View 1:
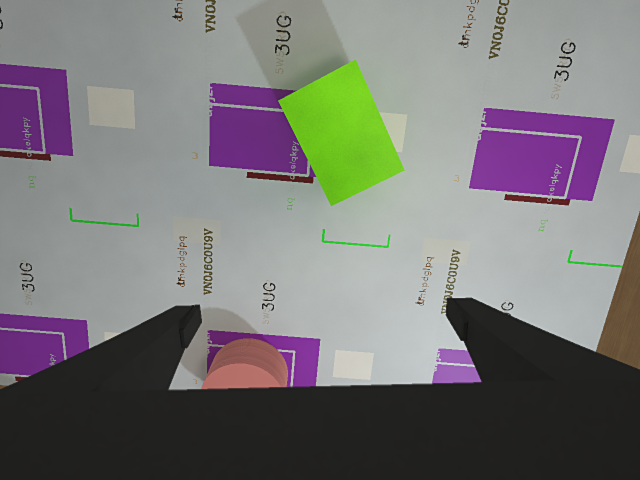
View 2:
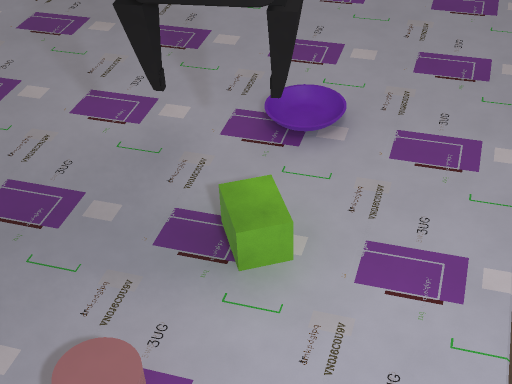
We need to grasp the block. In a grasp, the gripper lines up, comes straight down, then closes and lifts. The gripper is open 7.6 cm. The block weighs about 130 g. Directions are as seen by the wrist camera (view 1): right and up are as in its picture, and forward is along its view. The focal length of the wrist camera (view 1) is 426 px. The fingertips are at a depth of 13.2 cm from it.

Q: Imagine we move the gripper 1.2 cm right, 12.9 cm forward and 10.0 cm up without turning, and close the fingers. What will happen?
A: It's held firmly, and lifts cleanly.

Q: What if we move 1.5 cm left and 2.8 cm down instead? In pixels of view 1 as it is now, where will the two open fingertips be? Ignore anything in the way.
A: (151, 403) and (395, 398)

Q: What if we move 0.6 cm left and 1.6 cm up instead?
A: (182, 260) and (426, 253)

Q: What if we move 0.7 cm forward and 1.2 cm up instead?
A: (207, 271) and (439, 265)

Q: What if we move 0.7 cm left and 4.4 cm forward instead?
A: (214, 294) and (397, 289)

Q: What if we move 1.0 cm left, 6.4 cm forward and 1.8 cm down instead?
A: (217, 327) and (382, 322)

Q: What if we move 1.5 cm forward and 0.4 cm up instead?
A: (213, 292) and (433, 286)
